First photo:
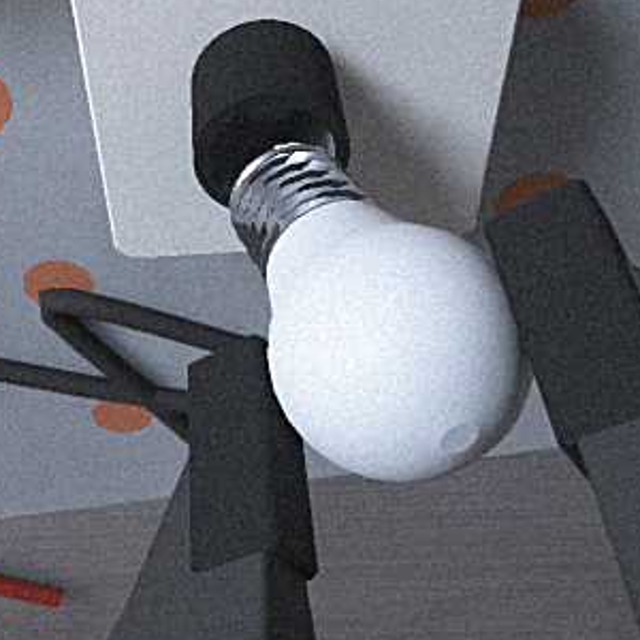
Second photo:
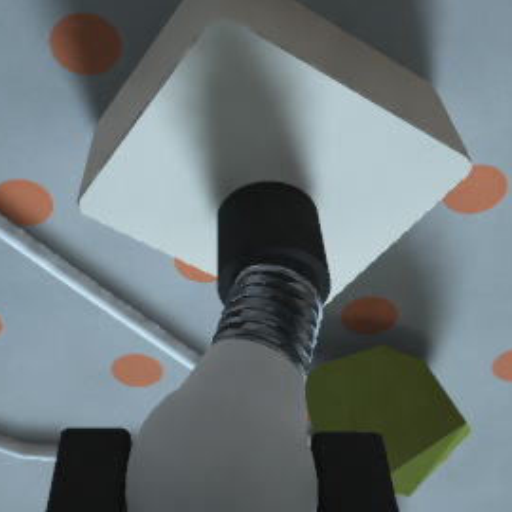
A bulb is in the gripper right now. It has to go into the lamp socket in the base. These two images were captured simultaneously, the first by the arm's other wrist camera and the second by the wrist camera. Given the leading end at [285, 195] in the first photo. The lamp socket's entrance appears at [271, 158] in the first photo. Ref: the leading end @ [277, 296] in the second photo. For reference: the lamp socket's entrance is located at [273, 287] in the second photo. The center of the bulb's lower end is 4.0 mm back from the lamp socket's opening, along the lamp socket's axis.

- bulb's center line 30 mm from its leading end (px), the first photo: [404, 361]
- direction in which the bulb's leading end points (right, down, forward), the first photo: [-0.23, -0.54, 0.81]
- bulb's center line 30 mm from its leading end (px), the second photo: [217, 494]
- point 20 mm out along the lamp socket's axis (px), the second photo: [285, 406]
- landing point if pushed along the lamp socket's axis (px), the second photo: [275, 275]
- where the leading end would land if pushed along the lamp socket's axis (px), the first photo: [282, 173]
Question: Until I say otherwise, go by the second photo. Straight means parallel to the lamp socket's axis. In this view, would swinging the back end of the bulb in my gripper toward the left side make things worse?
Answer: Yes
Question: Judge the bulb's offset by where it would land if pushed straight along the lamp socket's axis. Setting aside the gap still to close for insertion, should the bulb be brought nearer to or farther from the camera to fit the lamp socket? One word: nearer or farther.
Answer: farther
